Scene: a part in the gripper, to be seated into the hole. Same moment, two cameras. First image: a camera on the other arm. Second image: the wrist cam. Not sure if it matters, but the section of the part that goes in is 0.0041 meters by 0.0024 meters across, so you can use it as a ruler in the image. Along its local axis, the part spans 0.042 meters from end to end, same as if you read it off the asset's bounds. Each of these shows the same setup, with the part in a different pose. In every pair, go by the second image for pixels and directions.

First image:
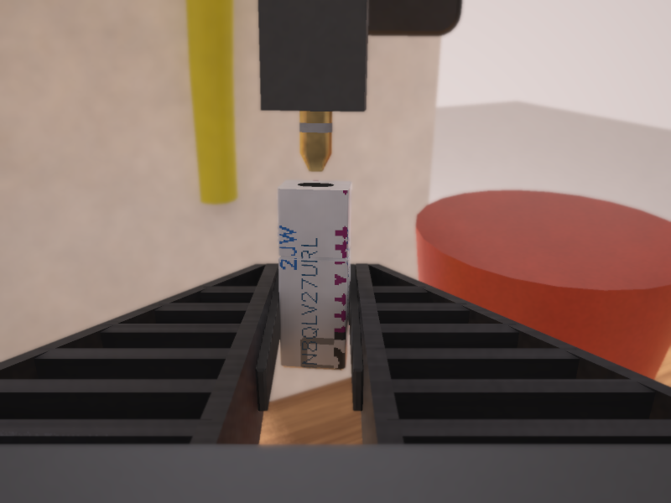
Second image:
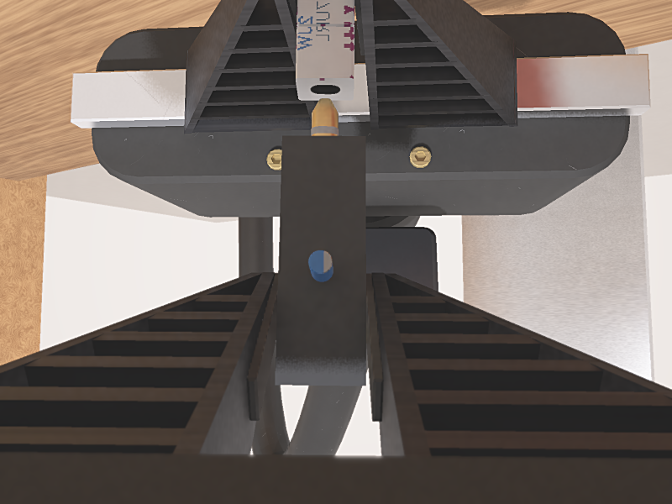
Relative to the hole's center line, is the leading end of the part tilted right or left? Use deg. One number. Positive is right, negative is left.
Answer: 0
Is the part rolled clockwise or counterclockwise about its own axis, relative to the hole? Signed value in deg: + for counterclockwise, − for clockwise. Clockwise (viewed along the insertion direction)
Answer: 0
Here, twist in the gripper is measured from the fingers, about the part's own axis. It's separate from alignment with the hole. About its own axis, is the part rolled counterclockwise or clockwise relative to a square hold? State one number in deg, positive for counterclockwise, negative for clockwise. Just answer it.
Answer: 0
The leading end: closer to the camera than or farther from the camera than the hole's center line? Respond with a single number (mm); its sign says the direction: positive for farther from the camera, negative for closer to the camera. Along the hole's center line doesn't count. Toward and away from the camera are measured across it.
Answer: 0.0
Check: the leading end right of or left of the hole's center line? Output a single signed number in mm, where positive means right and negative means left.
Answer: 0.0
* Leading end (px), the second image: (325, 100)
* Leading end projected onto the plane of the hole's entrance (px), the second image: (325, 89)

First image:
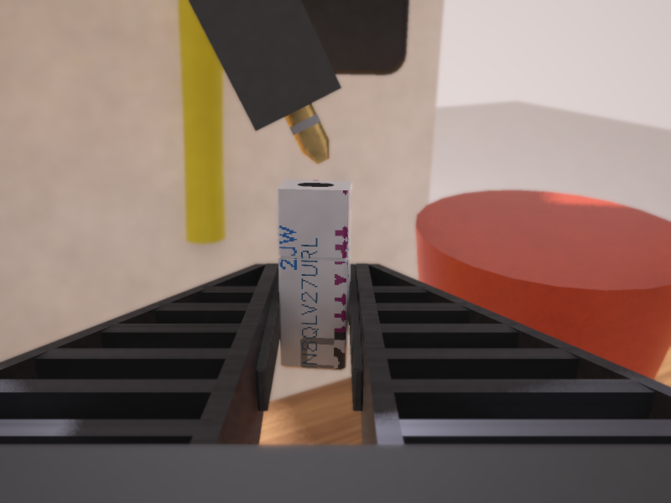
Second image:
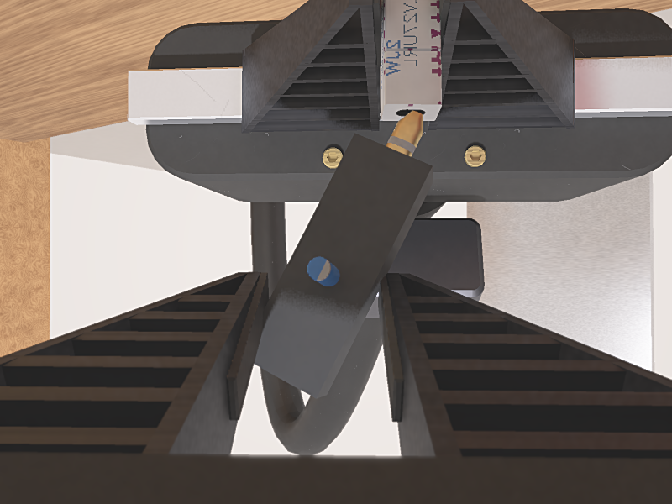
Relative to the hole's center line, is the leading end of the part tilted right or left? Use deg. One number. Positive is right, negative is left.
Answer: 26
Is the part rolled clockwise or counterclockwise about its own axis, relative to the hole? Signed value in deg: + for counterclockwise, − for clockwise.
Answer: 10
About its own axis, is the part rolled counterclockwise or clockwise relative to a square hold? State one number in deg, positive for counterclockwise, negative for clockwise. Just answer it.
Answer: 11
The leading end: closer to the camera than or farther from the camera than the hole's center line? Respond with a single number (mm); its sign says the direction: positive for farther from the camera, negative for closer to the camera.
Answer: -5.6
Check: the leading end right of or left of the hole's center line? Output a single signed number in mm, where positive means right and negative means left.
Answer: 1.0
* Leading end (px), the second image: (417, 113)
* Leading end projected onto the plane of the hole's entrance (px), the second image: (417, 98)
